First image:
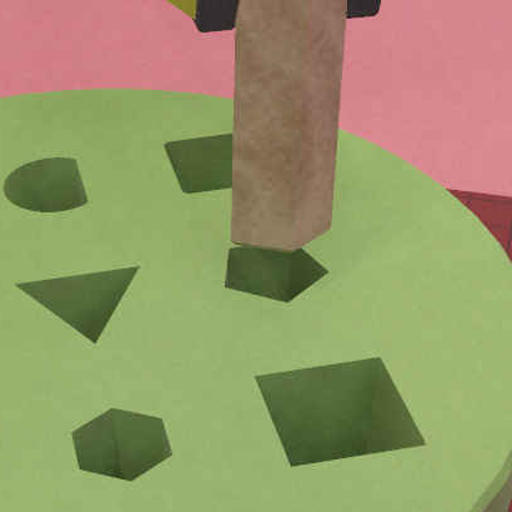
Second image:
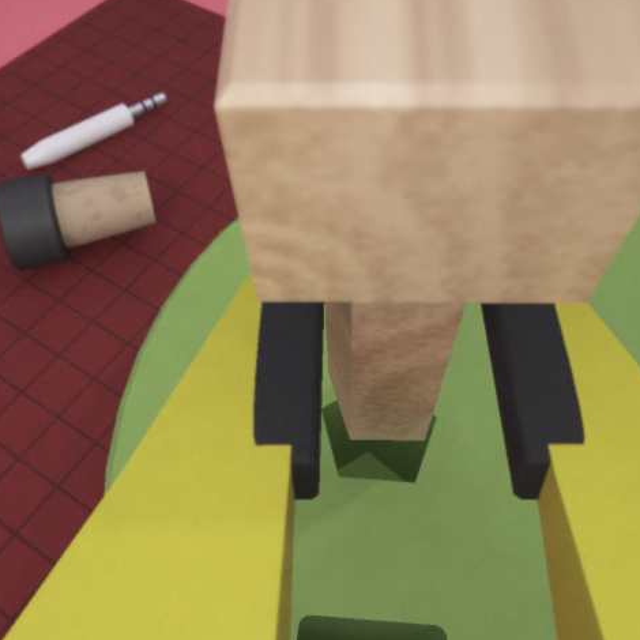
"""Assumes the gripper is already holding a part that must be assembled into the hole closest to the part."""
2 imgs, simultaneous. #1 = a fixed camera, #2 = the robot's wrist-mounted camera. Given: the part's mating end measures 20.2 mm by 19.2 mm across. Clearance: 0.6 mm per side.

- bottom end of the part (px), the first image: (275, 233)
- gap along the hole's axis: 10.2 mm
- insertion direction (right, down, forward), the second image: [-0.04, 0.67, 0.74]
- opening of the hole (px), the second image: (378, 430)
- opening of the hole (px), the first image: (272, 269)

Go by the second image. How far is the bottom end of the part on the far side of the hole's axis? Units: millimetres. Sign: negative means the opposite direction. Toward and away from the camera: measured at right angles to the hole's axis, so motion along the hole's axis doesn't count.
2.2

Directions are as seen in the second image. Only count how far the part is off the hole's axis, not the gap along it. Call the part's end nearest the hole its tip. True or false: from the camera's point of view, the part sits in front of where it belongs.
False

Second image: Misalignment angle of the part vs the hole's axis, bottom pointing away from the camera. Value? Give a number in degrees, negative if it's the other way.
10

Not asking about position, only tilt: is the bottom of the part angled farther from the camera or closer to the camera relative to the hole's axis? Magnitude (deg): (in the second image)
10 degrees farther
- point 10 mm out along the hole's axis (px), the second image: (382, 404)
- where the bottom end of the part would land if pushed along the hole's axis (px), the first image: (272, 275)
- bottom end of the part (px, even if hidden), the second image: (385, 392)
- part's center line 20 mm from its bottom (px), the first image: (279, 133)
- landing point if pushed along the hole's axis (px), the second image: (381, 419)

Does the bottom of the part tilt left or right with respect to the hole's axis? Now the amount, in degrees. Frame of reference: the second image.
1 degree right

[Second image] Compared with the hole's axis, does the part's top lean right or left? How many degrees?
1 degree left
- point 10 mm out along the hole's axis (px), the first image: (274, 227)

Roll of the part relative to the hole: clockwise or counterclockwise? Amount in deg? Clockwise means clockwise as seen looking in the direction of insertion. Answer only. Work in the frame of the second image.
3 degrees counterclockwise

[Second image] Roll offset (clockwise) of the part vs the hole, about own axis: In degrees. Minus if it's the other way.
-3
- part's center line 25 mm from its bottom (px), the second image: (393, 334)
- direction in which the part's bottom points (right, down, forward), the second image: [0.01, 0.54, 0.84]
